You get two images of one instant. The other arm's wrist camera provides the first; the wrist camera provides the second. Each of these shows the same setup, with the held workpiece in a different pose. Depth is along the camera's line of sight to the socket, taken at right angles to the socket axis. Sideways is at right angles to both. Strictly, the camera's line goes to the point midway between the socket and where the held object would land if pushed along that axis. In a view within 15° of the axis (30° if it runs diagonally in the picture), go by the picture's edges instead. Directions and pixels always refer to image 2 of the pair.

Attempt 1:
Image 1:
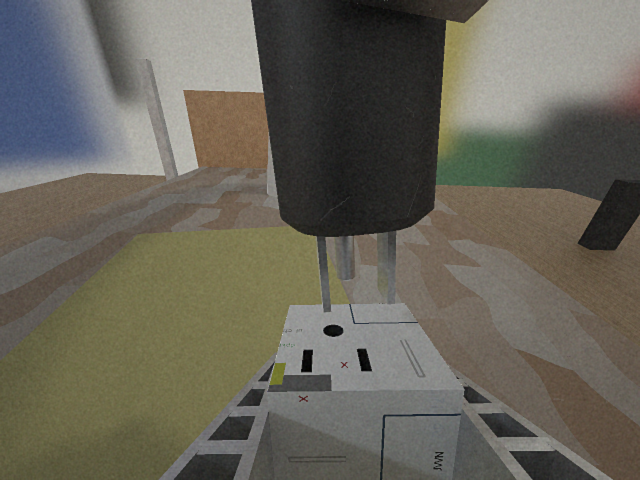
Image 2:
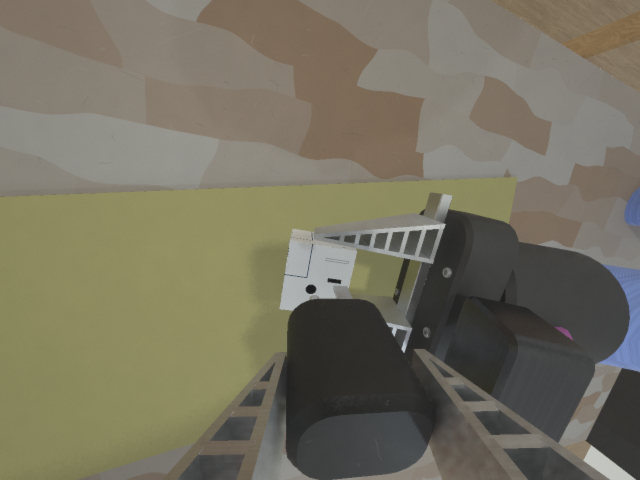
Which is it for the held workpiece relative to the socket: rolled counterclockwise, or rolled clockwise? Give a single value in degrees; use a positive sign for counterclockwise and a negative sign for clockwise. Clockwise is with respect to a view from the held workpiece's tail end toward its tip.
5

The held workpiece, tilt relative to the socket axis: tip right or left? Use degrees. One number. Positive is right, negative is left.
-3

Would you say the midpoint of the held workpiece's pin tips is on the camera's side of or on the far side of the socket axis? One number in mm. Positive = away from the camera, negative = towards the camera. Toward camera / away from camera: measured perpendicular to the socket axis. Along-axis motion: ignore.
-4

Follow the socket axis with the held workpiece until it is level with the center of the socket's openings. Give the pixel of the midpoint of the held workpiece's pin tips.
(324, 284)

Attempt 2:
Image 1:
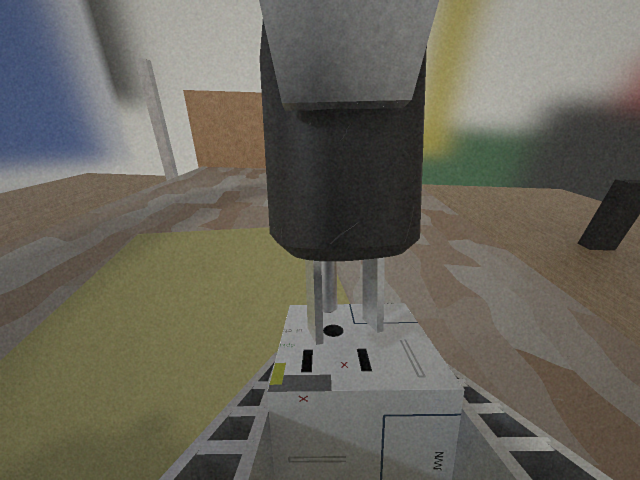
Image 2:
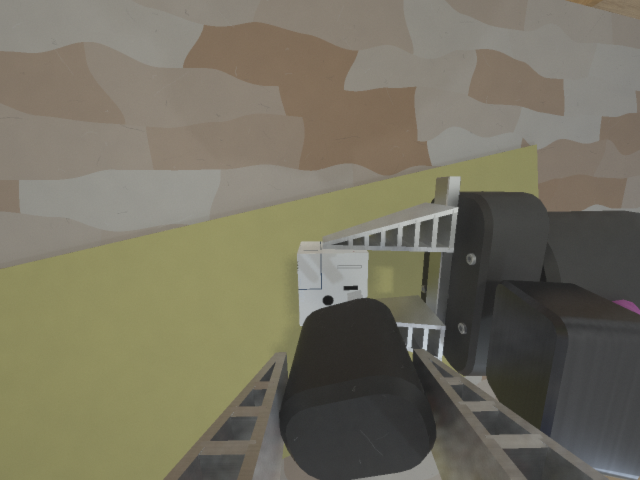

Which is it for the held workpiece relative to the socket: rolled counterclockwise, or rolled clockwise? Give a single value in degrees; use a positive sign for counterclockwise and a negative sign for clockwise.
17

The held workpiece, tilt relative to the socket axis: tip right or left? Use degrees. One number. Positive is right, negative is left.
5

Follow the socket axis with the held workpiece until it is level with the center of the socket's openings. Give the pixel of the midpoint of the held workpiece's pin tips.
(345, 299)

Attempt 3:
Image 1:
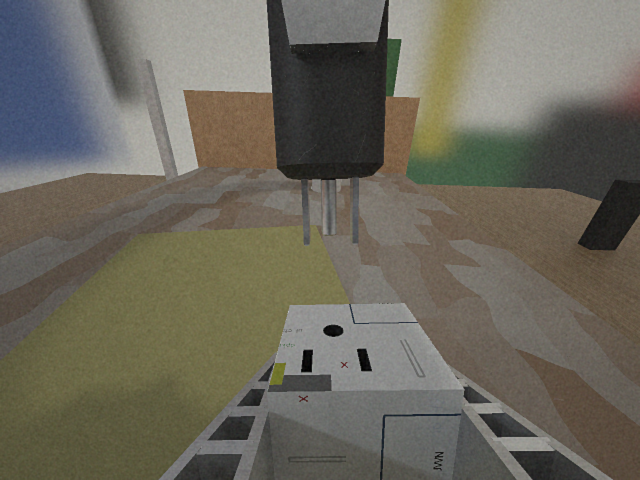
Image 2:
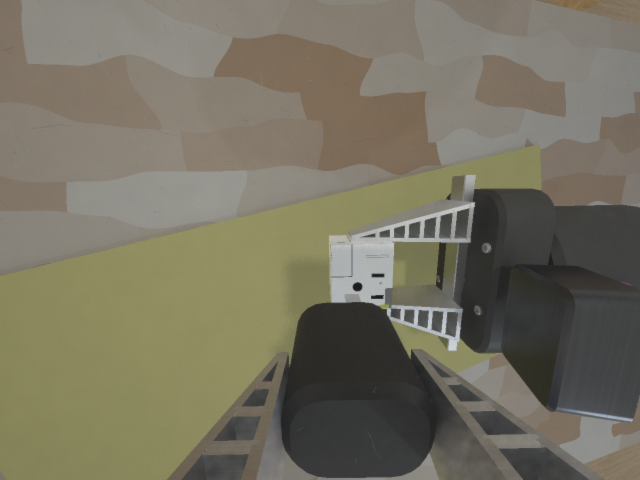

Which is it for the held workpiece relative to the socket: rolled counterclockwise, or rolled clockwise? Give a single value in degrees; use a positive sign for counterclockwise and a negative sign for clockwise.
0

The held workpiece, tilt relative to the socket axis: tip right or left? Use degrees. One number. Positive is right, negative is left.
1

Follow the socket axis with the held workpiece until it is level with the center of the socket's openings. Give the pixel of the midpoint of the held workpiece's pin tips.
(336, 287)

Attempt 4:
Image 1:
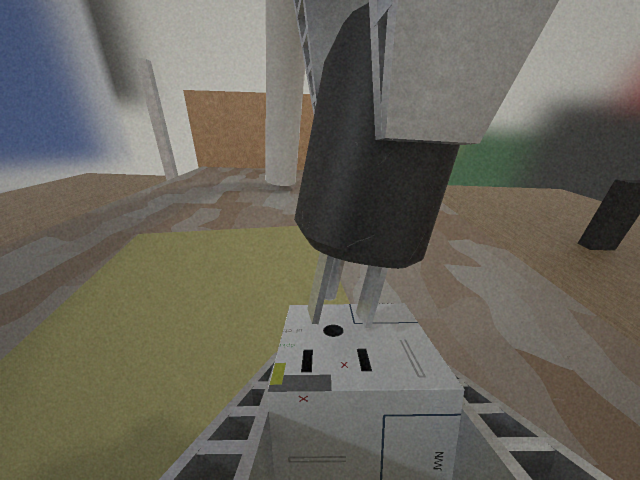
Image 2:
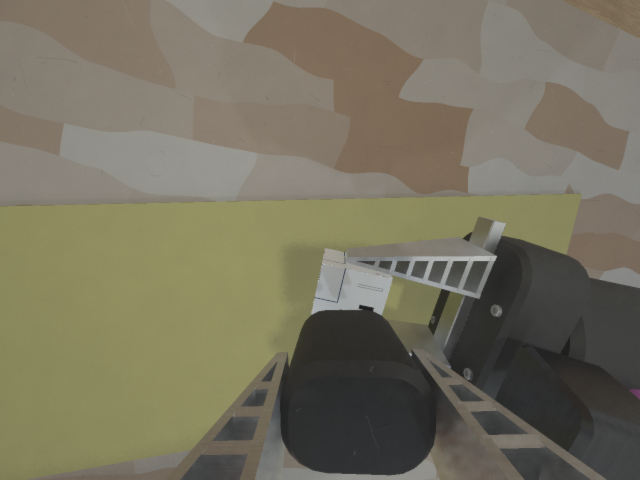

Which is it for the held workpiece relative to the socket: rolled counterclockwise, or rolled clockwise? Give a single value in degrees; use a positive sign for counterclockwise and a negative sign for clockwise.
13

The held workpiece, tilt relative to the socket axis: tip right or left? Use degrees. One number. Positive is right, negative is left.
-3

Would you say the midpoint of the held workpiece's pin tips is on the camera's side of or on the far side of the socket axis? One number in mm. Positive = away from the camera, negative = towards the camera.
-1

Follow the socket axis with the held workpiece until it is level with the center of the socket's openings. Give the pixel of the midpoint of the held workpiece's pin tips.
(343, 315)

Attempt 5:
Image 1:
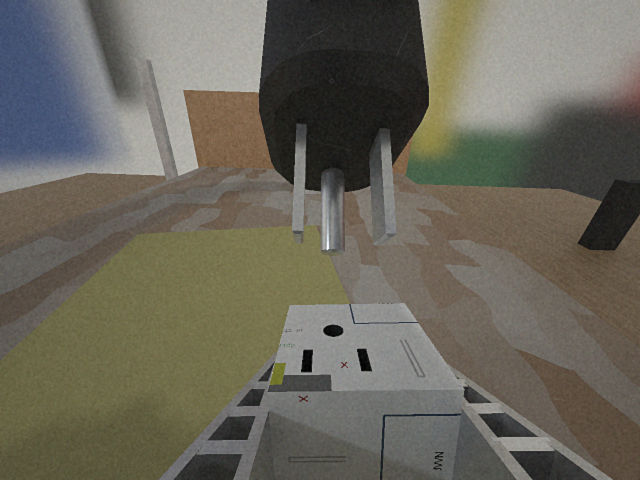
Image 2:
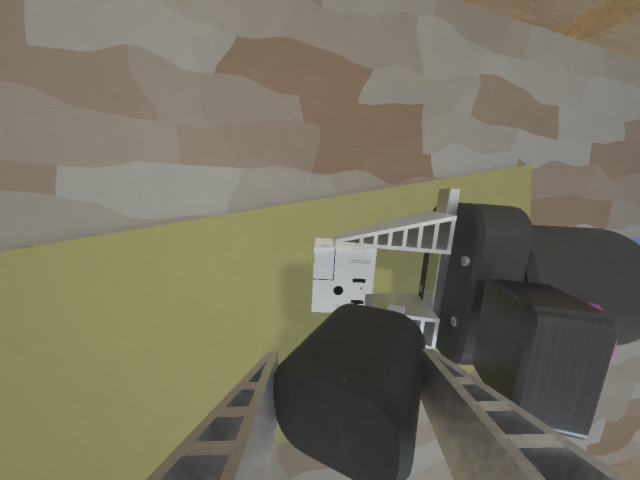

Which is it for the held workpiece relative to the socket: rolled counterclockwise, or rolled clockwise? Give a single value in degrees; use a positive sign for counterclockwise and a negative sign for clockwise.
4

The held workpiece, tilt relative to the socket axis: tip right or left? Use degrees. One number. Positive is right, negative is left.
24

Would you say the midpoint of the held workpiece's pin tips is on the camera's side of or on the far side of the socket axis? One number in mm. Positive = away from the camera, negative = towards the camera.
5

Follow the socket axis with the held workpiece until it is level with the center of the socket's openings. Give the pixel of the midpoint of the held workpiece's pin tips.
(371, 291)
